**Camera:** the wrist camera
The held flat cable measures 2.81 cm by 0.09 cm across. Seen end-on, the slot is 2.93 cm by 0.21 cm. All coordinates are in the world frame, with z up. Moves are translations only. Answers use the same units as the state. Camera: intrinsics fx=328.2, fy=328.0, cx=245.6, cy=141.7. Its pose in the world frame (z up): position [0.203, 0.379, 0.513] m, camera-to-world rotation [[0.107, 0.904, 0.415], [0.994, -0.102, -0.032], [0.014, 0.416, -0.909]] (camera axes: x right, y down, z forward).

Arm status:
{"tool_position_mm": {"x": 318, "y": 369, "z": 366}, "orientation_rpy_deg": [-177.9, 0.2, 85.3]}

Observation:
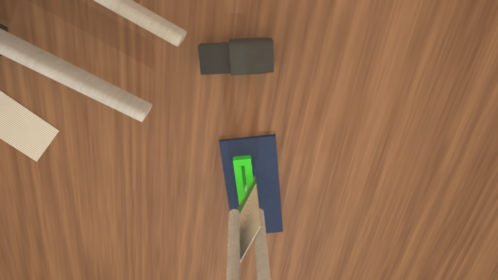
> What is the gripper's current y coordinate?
369 mm

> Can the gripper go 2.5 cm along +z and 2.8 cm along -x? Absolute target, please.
{"x": 290, "y": 369, "z": 391}
